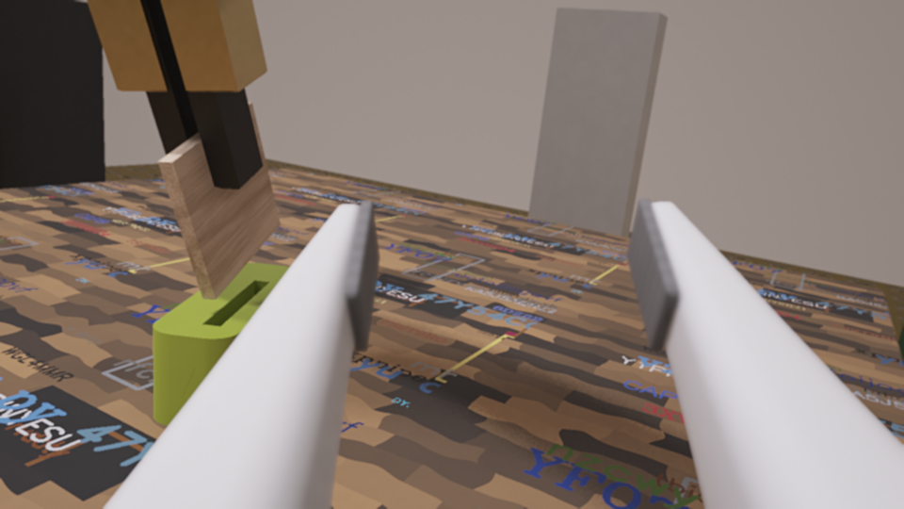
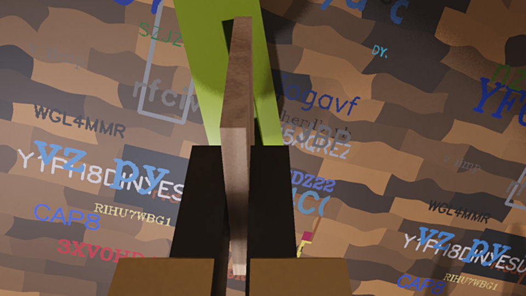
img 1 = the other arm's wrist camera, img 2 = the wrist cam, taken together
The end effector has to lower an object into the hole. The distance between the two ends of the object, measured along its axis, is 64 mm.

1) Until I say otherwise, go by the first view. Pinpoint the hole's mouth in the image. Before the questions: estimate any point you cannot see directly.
[239, 300]
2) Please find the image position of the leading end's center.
[244, 258]
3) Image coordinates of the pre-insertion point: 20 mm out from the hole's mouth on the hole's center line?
[240, 259]
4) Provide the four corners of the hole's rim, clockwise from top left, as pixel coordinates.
[202, 324], [255, 279], [269, 281], [220, 326]
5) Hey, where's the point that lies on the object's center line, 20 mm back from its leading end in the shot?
[234, 221]
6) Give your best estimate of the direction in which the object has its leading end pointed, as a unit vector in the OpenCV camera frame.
[0.07, 0.84, 0.53]
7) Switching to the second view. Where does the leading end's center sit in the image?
[245, 92]
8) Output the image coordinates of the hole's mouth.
[245, 93]
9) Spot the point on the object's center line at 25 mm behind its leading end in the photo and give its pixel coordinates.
[243, 130]
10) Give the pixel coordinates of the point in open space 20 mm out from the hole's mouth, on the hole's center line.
[248, 104]
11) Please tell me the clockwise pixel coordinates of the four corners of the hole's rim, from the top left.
[221, 21], [239, 17], [265, 155], [250, 158]
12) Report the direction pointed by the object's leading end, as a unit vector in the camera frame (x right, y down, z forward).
[0.00, -0.66, 0.75]
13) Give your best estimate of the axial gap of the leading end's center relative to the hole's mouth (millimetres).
19
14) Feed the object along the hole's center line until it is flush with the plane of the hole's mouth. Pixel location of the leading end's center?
[243, 82]
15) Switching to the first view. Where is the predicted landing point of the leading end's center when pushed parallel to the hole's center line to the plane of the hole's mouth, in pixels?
[243, 297]
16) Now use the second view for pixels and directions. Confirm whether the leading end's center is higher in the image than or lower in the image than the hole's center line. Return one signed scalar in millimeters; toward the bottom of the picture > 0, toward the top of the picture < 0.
-5
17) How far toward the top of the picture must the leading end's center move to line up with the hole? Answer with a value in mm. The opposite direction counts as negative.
-5
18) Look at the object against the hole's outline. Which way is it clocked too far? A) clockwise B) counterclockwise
A
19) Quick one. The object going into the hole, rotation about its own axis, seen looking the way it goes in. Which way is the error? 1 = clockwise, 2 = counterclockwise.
1
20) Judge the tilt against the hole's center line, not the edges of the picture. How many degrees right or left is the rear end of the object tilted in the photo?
5.4° left.
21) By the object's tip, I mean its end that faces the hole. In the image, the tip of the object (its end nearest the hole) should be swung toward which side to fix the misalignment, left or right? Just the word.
left
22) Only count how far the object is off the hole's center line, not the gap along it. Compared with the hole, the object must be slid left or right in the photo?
Right
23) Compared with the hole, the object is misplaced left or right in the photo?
Left
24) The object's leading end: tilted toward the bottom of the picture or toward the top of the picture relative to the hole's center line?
Up
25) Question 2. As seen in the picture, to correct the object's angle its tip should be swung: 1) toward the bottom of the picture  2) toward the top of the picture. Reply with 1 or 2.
1
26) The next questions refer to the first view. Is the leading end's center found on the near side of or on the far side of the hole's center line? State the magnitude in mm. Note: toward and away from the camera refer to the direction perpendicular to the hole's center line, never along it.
5 mm to the far side
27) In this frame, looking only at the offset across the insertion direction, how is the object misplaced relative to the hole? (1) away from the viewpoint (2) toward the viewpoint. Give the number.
1
